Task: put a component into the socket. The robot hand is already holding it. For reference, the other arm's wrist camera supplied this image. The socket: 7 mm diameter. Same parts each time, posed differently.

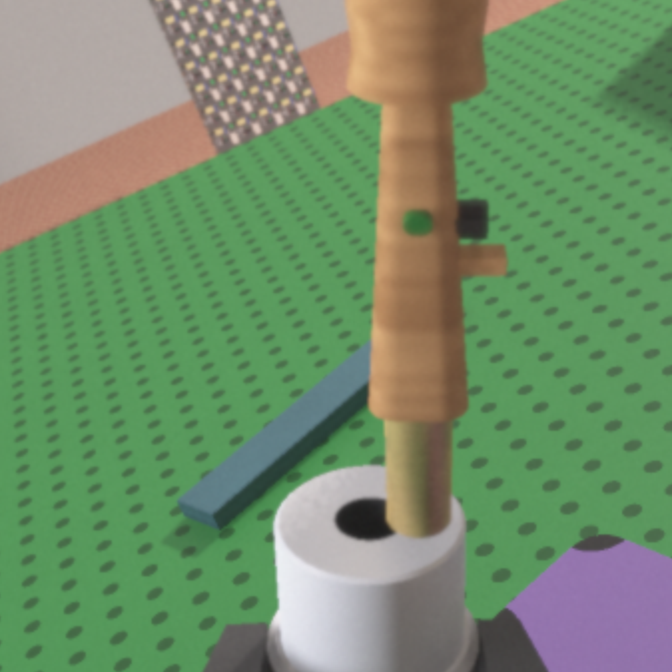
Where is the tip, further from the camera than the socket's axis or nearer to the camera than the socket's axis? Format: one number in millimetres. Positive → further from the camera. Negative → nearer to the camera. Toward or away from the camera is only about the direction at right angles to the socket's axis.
-3.5
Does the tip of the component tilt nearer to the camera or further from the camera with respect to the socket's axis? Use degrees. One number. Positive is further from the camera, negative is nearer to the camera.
0
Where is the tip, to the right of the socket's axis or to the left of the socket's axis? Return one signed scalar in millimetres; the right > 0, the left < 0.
+4.8
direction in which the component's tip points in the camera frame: [0.02, 0.90, 0.44]

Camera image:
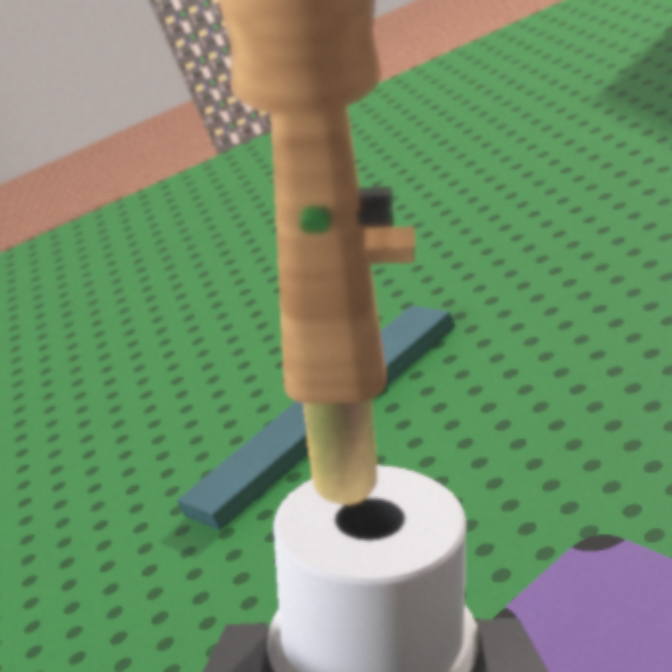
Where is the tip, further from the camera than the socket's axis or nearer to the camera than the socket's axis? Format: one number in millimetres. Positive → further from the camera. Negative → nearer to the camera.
-2.8
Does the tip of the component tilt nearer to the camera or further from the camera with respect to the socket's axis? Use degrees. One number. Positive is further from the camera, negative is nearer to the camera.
+11
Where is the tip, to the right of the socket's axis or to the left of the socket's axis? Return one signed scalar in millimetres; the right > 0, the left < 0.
-2.2
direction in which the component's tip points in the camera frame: [0.06, 0.80, 0.59]

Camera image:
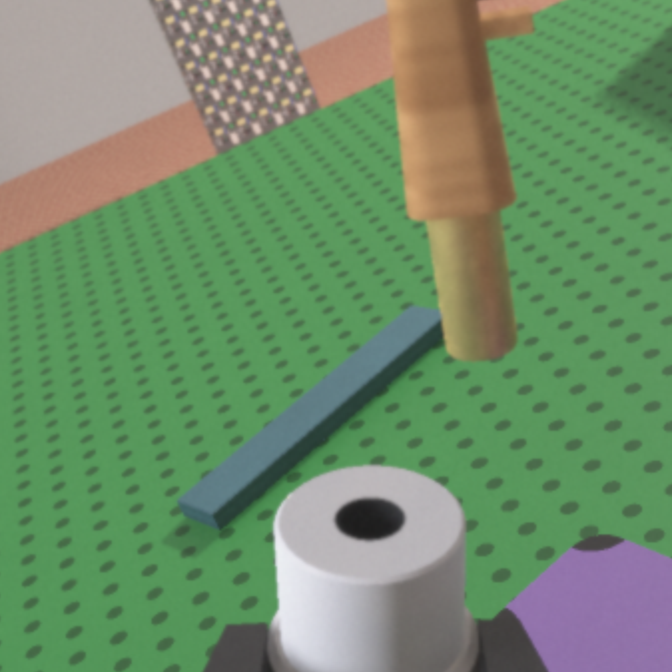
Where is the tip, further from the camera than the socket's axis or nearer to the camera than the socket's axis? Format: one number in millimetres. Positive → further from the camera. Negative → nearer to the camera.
-6.6
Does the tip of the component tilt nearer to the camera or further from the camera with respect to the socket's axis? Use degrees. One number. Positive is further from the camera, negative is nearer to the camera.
-5
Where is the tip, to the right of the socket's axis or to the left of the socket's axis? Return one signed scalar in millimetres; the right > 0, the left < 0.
+10.4
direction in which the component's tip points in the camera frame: [0.17, 0.92, 0.35]

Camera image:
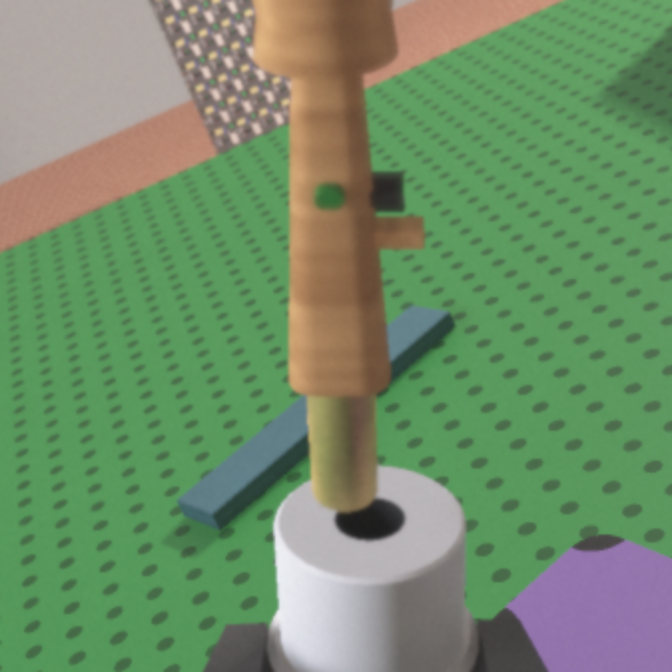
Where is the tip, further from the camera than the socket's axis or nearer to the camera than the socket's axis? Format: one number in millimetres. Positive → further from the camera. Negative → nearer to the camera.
-3.8
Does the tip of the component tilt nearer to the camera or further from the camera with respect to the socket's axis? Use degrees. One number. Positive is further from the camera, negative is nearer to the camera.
+3
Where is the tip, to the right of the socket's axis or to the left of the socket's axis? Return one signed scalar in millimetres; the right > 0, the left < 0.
-2.3
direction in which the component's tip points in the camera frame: [0.03, 0.87, 0.48]

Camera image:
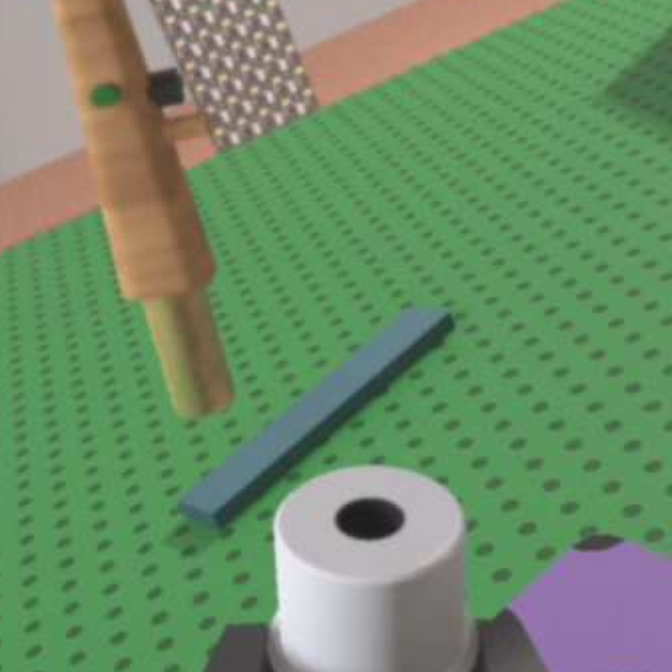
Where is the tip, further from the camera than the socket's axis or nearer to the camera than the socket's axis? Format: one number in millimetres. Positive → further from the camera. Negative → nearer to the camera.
+5.2
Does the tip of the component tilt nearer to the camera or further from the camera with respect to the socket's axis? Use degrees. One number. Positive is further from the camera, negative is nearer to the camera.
-5
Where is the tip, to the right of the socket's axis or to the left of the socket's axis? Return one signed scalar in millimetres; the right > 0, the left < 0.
-15.3
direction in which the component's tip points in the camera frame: [0.22, 0.91, 0.36]

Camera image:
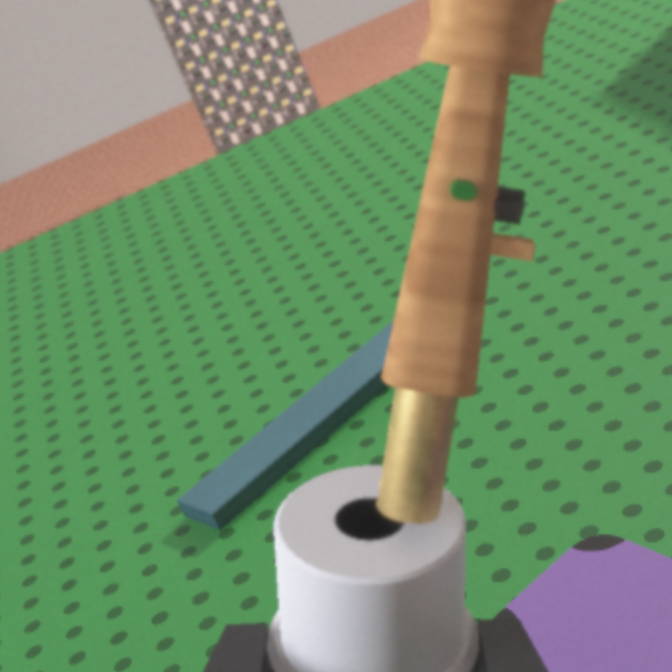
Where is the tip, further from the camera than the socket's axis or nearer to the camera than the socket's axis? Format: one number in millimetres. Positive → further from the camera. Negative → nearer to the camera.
-0.6
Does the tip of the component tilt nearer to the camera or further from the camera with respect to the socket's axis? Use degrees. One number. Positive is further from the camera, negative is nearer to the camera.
-15
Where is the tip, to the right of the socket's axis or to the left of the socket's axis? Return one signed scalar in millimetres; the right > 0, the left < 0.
+3.7
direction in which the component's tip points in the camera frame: [-0.15, 0.97, 0.20]

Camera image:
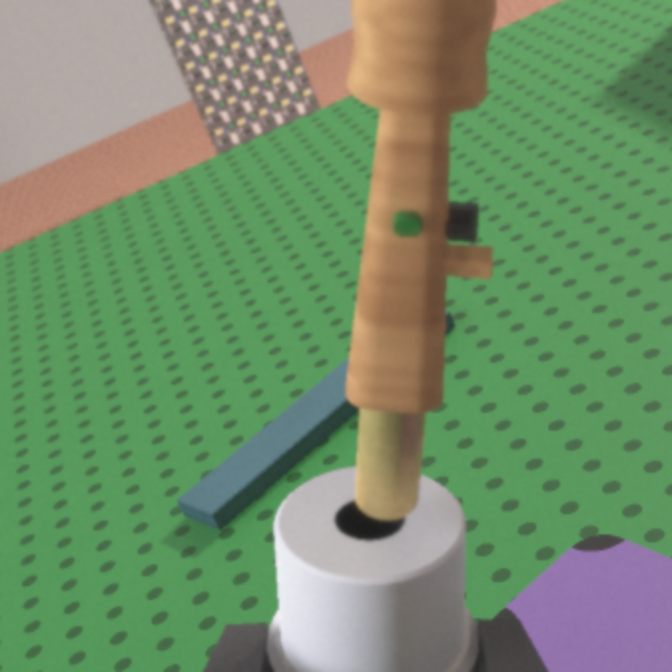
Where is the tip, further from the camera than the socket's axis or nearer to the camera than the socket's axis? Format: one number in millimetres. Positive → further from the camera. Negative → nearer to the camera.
-0.6
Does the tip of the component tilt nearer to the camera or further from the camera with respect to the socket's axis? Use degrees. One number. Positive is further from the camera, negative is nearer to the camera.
+5
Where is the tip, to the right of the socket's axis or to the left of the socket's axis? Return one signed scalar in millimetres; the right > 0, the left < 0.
+1.7
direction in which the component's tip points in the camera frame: [-0.05, 0.86, 0.51]

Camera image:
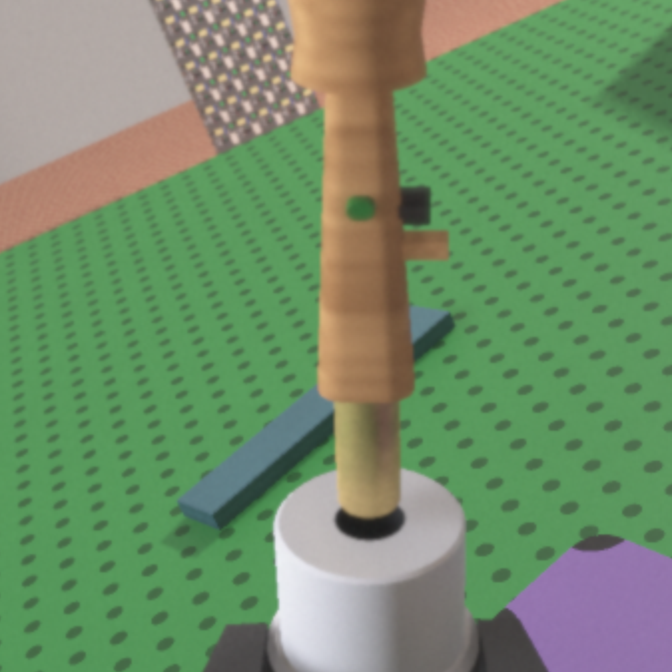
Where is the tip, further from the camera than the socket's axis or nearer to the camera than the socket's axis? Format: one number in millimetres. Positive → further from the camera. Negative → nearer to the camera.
0.0
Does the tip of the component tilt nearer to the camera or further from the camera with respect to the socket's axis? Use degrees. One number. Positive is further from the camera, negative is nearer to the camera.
0
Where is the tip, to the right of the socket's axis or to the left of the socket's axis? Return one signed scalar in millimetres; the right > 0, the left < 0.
0.0
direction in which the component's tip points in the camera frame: [0.02, 0.90, 0.44]
